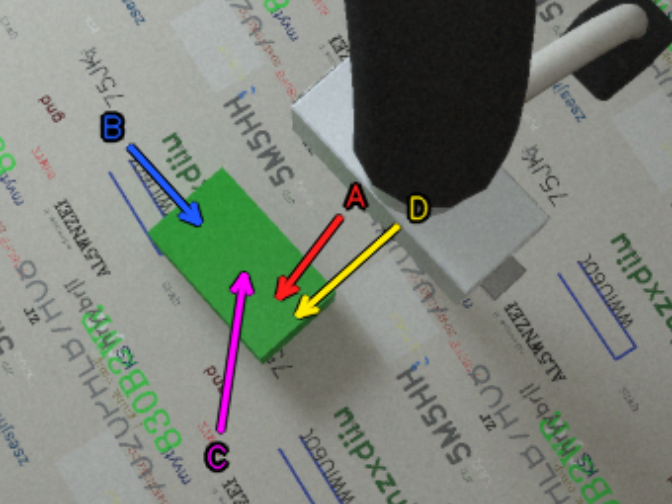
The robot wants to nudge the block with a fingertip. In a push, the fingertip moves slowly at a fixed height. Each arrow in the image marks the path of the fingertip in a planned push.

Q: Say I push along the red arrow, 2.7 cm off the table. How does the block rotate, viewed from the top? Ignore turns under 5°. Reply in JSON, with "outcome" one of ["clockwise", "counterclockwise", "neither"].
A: {"outcome": "clockwise"}

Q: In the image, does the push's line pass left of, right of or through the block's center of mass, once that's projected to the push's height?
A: Right of it

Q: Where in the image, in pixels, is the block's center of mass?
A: (242, 267)

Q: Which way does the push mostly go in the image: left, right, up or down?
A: down

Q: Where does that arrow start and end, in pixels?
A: From (339, 218) to (279, 296)
